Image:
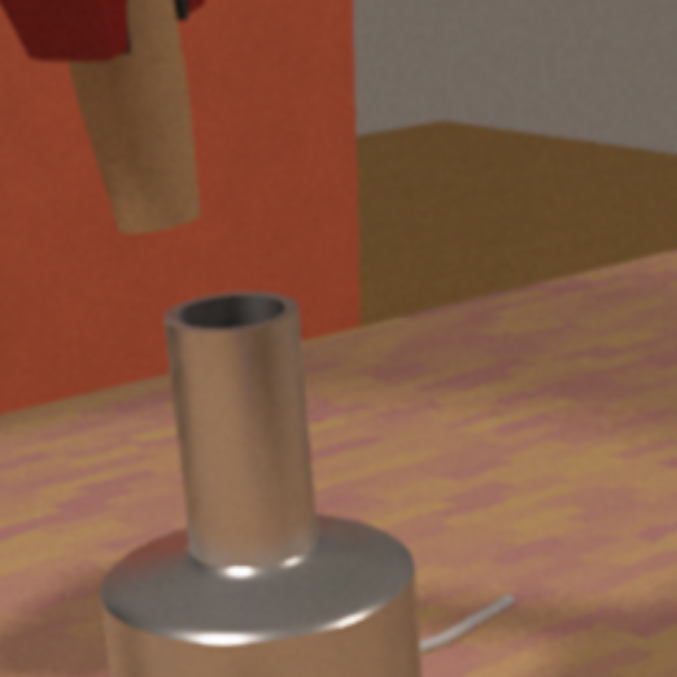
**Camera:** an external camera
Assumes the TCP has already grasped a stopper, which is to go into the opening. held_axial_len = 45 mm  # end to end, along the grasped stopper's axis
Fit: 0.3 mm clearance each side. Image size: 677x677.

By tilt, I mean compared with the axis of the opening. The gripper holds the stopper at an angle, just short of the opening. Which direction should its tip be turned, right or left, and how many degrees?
Left, 6 degrees

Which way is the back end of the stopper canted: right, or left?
It's canted left.

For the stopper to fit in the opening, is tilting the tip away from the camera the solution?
Yes

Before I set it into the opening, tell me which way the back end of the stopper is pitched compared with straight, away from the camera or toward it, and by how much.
Away from the camera by 3°

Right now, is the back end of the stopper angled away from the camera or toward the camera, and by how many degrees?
Away from the camera, 3 degrees

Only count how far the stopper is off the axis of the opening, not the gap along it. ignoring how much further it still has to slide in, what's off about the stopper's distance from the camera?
it's too close

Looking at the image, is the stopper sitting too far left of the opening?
Yes
